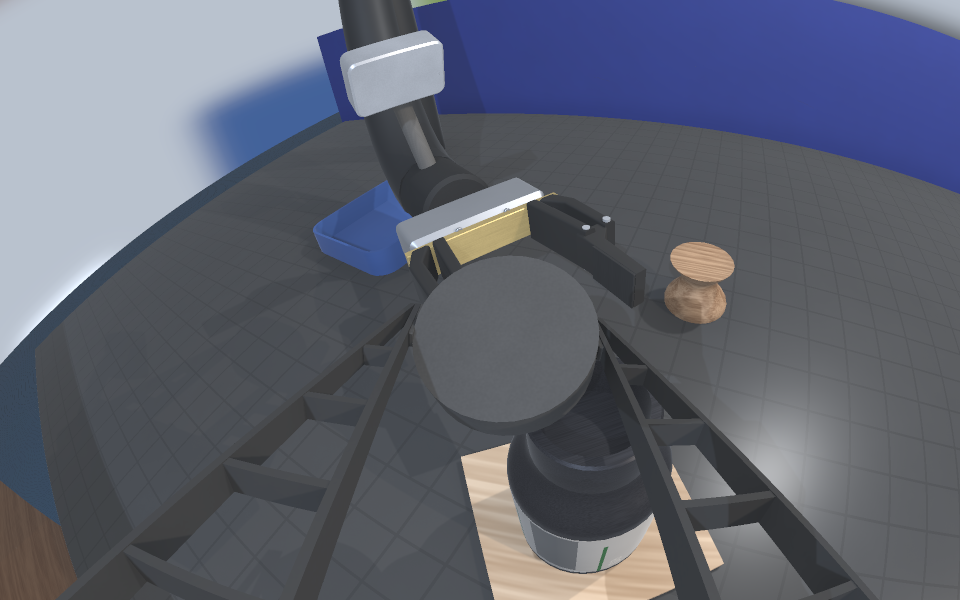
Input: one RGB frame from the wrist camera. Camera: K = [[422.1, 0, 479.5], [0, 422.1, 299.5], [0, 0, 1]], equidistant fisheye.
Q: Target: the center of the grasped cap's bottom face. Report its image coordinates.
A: (509, 352)

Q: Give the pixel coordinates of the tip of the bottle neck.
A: (593, 405)

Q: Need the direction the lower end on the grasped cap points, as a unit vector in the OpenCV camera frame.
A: [0.17, 0.54, 0.83]

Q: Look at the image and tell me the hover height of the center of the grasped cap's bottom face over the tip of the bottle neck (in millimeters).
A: 16.5 mm

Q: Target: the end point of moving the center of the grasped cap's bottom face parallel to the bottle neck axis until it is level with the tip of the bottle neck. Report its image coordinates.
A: (515, 387)

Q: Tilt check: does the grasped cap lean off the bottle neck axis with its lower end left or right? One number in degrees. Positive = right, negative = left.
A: -0.9

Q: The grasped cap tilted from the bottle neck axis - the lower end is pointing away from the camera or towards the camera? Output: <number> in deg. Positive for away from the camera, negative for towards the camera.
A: 16.5

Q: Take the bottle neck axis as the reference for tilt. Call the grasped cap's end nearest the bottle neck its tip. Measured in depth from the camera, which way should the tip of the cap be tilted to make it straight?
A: Toward the camera

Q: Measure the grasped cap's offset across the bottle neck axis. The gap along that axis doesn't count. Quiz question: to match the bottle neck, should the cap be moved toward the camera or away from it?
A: Toward it

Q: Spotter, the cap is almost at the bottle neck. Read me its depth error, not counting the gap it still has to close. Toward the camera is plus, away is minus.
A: -9.2 mm
